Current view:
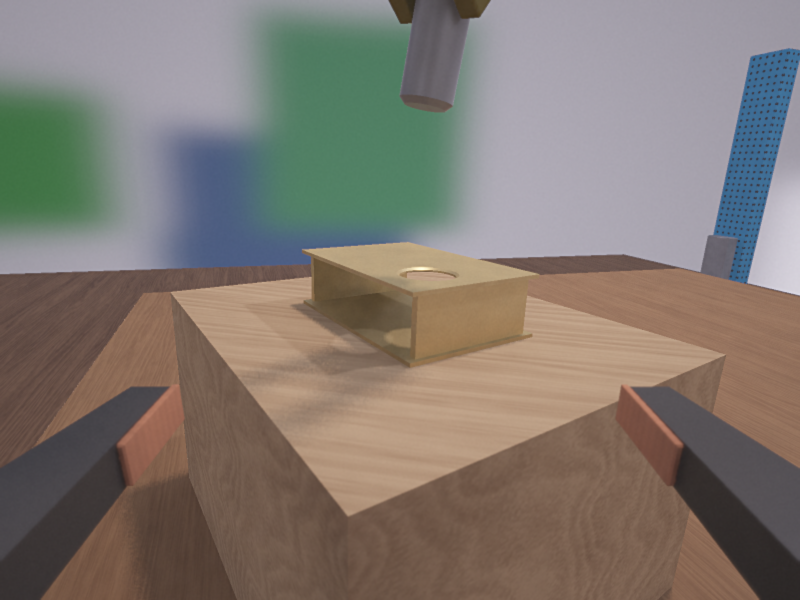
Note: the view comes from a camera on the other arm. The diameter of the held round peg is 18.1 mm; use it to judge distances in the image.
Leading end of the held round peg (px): (424, 107)
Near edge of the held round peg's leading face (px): (424, 104)
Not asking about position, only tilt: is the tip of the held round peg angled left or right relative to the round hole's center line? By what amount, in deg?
9 deg left
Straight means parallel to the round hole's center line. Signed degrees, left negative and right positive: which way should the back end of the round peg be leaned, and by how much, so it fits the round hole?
-9°
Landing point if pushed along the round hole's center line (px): (417, 276)
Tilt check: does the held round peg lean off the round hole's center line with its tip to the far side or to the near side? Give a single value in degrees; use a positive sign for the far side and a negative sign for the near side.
-1
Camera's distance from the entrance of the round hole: 17.9 cm
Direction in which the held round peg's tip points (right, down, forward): [-0.18, 0.95, 0.25]
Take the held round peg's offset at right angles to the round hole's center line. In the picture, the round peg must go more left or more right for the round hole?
More right
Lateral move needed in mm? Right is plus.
4 mm
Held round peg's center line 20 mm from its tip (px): (436, 42)
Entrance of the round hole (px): (427, 273)
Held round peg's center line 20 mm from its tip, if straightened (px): (427, 41)
